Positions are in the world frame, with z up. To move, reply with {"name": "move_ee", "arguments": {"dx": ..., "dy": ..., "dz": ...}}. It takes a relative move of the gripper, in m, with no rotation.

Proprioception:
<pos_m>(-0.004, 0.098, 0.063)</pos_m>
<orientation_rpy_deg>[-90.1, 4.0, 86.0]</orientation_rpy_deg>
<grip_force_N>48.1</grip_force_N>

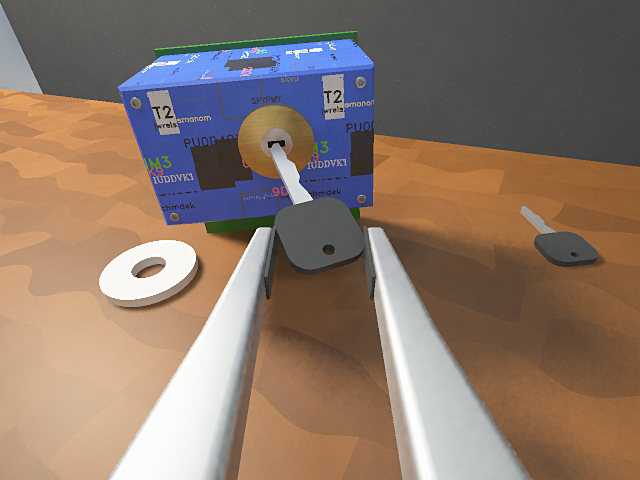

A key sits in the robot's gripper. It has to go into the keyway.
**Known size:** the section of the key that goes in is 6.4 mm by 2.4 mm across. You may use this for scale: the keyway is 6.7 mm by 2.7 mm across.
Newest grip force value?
48.1 N
